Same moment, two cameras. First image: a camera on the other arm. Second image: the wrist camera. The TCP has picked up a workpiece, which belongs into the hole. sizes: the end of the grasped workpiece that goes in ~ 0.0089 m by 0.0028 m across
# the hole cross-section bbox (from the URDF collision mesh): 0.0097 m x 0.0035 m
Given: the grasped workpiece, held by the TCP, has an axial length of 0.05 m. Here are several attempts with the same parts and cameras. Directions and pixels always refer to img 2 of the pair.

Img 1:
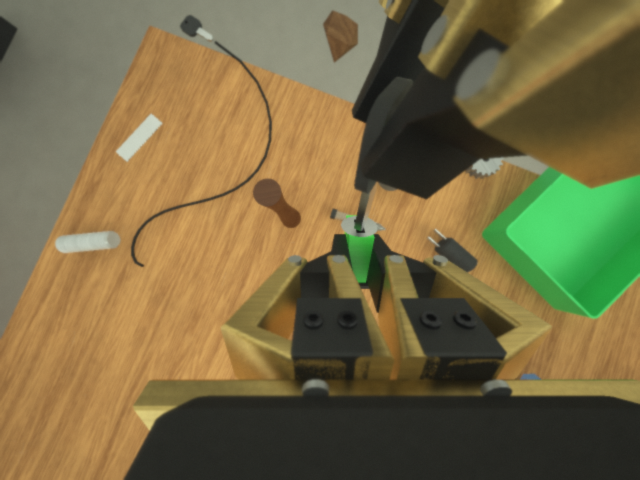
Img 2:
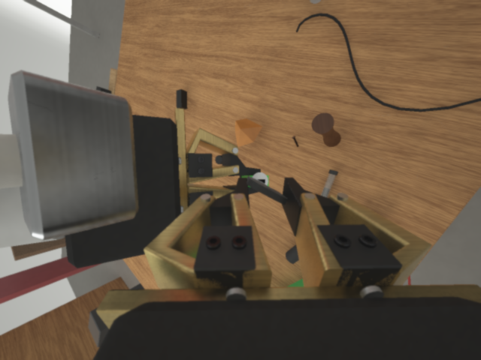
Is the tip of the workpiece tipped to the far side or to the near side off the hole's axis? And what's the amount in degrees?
Far side, 14°

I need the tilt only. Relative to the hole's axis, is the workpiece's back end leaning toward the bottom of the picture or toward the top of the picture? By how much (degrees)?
Down, 5°
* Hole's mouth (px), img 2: (259, 181)
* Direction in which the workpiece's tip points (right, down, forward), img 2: [-0.01, -0.11, 0.99]
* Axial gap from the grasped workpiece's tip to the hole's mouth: 0.6 mm

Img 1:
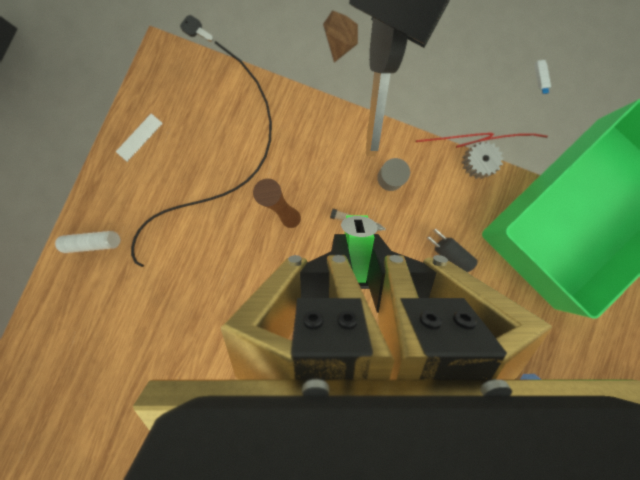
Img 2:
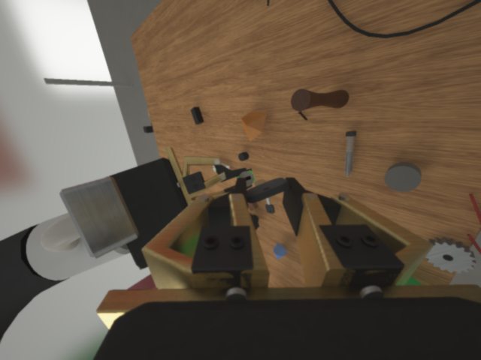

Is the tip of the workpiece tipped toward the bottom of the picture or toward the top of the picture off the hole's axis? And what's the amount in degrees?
0°

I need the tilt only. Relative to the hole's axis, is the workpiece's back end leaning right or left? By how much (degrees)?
Left, 1°
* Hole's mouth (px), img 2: (246, 178)
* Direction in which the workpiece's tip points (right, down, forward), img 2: [0.00, -0.12, 0.99]
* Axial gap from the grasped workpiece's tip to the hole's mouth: 25.8 mm

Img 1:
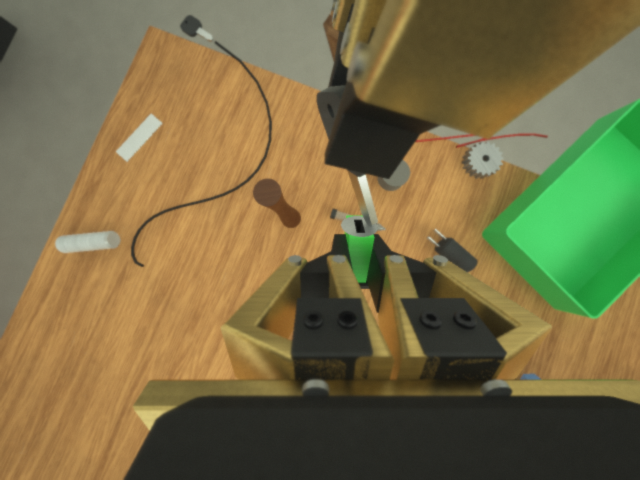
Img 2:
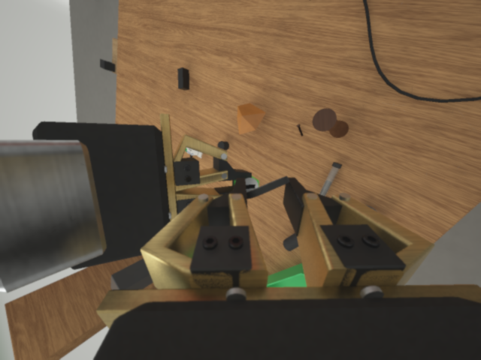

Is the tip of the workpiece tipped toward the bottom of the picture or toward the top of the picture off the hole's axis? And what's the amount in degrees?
Down, 21°

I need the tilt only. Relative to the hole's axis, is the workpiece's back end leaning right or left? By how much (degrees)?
Left, 1°
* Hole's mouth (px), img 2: (249, 186)
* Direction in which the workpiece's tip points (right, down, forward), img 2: [-0.19, 0.15, 0.97]
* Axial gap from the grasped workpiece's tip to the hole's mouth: 0.8 mm
